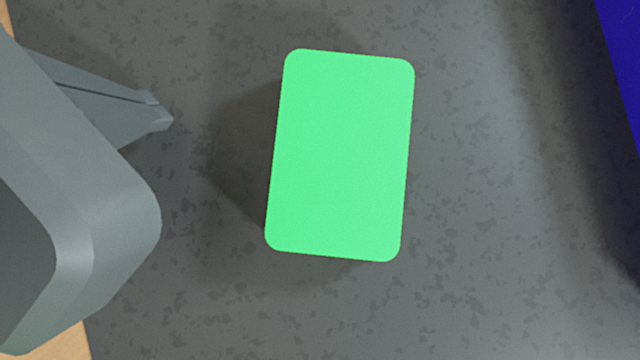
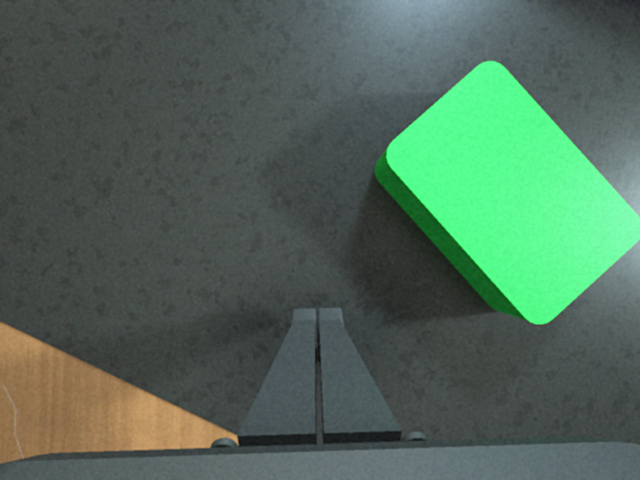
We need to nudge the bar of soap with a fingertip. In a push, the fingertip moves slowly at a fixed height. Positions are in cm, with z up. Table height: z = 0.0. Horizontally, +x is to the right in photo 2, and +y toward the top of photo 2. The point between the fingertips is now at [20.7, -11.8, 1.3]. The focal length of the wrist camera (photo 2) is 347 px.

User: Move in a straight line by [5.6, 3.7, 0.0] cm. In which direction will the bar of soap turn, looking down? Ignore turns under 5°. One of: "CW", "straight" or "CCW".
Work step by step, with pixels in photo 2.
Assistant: The push goes from [316, 315] to [464, 216].
In photo 2, it goes mostly right.
The center of mass is at [496, 196].
The push's line passes through the center of mass.
Pushing right, through the center of mass, slides it with almost no turn.
Answer: straight
